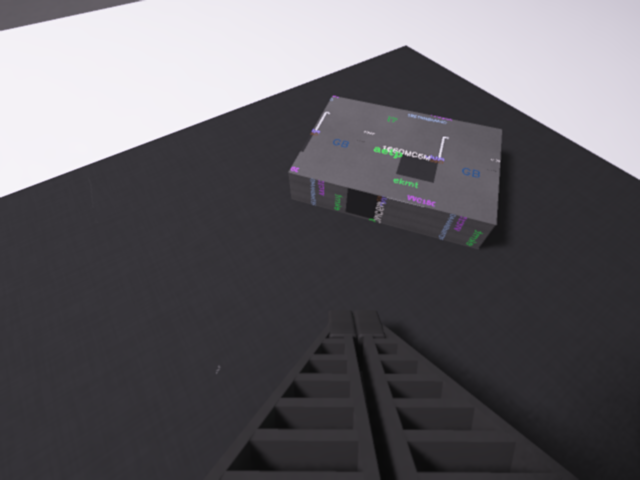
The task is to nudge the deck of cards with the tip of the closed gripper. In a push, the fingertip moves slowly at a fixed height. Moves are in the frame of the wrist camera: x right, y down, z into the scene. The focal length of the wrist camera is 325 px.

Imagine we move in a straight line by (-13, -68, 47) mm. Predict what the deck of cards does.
It slides, and turns clockwise by about 30° (seen from above).
